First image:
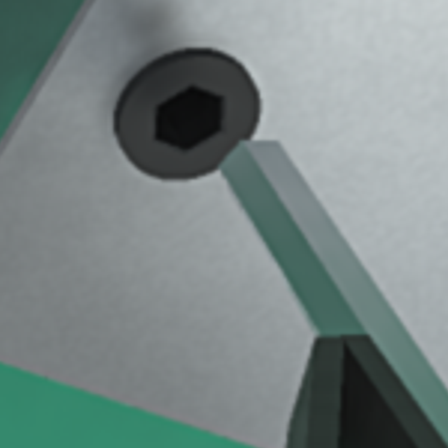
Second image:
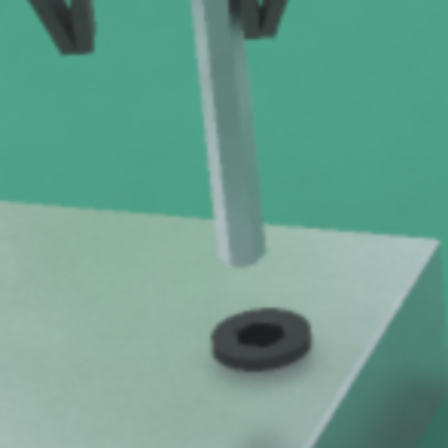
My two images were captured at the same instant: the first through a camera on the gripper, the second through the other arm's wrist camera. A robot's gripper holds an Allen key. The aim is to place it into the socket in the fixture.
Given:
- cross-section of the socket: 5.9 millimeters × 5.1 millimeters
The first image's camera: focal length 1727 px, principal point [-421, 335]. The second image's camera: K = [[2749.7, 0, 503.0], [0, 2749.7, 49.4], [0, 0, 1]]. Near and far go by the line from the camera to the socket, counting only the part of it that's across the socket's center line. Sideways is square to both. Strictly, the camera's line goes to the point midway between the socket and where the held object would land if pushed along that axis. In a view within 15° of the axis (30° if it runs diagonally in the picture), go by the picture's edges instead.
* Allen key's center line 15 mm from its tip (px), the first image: [324, 278]

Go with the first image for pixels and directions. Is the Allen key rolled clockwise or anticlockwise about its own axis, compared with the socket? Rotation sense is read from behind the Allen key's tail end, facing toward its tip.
Anticlockwise

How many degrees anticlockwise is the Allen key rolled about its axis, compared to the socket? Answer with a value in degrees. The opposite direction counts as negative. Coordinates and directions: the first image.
+21

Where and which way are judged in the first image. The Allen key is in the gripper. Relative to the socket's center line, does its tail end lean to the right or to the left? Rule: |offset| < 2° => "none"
none

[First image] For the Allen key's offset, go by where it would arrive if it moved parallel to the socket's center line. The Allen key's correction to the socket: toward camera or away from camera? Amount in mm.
Away from camera, 1.0 mm.

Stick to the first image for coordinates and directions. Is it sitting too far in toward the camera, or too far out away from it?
Too far in toward the camera
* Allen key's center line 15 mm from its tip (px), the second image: [229, 131]
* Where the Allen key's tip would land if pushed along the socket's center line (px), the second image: [251, 343]
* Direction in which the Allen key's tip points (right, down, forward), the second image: [0.05, 0.91, 0.41]
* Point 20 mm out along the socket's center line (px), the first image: [273, 258]
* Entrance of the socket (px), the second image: [260, 333]
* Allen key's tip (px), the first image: [251, 164]

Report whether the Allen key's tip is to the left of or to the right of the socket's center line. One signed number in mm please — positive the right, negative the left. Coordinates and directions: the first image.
+2.1

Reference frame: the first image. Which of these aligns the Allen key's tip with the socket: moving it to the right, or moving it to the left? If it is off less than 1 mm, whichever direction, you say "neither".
Left
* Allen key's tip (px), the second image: [242, 257]
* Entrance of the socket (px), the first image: [189, 120]
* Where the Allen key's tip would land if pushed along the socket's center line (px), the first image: [208, 96]
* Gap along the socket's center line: 10.6 mm
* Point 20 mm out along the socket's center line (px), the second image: [244, 169]
